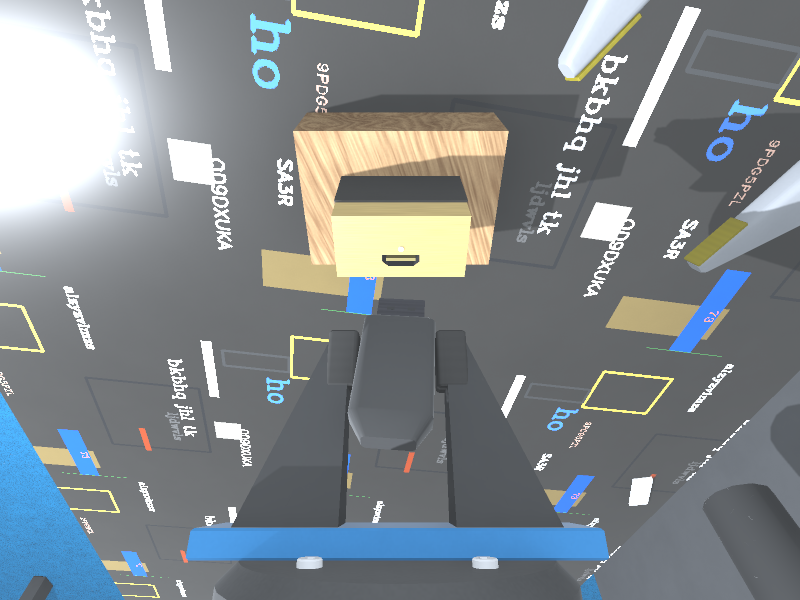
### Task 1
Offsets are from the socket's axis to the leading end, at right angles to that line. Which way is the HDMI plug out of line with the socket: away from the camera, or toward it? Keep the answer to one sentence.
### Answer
It is out of line toward the camera.
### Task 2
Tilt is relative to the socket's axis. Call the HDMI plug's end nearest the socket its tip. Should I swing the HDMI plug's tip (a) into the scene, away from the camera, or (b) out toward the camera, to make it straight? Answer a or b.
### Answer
a
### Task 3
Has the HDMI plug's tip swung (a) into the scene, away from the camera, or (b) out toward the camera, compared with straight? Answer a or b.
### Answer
b
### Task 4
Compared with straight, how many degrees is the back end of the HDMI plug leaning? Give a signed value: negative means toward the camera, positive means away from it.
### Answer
+8°
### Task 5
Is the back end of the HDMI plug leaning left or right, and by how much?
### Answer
Left, 5°
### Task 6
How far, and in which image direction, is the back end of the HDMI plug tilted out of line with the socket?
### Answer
5° to the left
